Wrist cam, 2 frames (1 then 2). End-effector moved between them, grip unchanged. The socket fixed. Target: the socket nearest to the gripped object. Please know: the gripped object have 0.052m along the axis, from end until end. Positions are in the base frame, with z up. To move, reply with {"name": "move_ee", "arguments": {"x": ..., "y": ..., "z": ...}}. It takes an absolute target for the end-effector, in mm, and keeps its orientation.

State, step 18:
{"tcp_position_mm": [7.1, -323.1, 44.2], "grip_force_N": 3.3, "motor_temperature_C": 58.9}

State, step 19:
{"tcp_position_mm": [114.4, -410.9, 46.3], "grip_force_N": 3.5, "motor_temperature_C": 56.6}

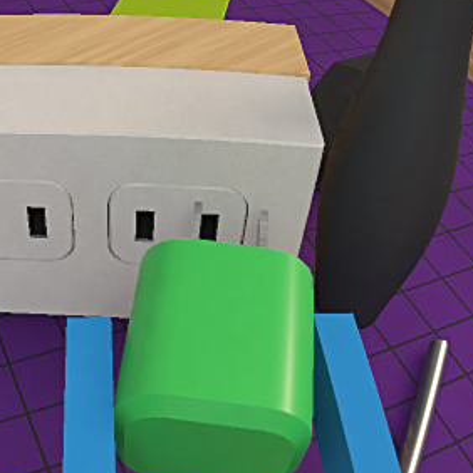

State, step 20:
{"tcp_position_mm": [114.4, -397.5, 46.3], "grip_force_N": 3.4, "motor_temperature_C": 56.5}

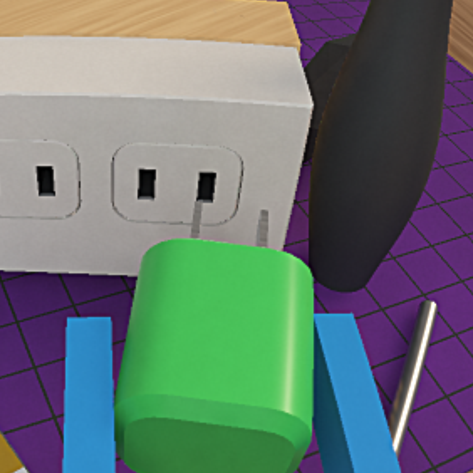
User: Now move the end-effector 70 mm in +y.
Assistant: {"name": "move_ee", "arguments": {"x": 114.4, "y": -327.5, "z": 46.3}}
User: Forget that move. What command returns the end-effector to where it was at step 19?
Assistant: {"name": "move_ee", "arguments": {"x": 114.4, "y": -410.9, "z": 46.3}}
